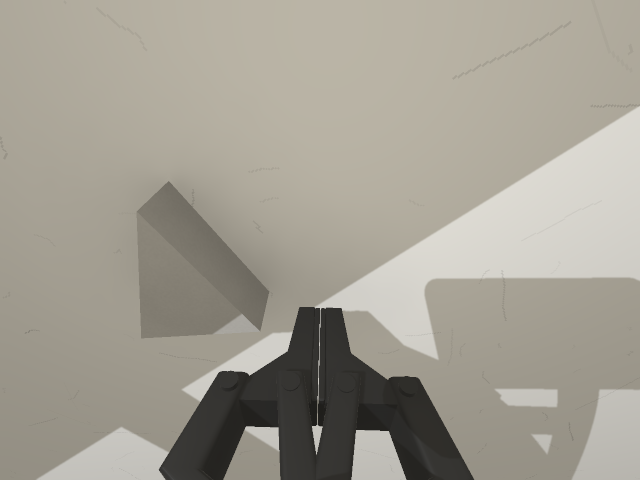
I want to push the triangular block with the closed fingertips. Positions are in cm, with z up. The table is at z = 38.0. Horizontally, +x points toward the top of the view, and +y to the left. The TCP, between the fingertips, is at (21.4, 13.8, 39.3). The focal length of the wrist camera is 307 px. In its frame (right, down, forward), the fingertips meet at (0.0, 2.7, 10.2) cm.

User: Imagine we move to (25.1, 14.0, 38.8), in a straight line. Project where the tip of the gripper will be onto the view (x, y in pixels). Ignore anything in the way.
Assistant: (311, 218)

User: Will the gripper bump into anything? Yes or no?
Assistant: No

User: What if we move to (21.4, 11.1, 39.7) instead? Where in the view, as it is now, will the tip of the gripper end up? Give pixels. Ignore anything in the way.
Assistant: (404, 333)

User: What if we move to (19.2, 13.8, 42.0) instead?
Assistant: (318, 441)

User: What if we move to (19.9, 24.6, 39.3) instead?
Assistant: (25, 343)

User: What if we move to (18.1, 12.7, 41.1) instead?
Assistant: (350, 427)
